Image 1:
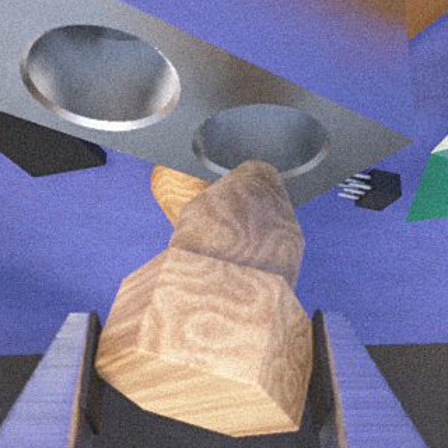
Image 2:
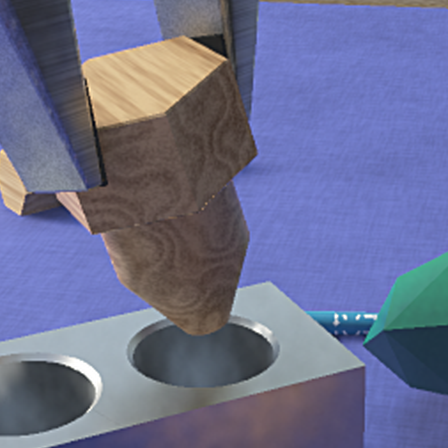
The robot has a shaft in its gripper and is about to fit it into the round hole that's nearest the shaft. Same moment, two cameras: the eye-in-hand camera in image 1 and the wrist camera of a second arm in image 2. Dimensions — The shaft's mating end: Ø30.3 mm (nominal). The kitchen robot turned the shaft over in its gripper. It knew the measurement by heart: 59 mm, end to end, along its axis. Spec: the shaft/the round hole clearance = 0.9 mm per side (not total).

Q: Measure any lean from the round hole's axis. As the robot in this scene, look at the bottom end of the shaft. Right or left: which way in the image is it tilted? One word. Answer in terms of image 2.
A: right
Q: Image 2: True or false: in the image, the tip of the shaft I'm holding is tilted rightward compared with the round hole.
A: True
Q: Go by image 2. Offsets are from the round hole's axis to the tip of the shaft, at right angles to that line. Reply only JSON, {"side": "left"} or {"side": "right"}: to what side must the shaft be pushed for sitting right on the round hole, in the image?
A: {"side": "left"}
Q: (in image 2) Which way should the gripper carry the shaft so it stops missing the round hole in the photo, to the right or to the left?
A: It should carry it to the left.
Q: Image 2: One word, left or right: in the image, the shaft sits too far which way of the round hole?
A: right
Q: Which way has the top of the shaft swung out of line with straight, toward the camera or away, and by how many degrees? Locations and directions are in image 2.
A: Toward the camera, 5°
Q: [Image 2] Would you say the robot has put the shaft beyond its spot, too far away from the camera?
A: No
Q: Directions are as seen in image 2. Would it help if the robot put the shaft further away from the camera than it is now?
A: Yes
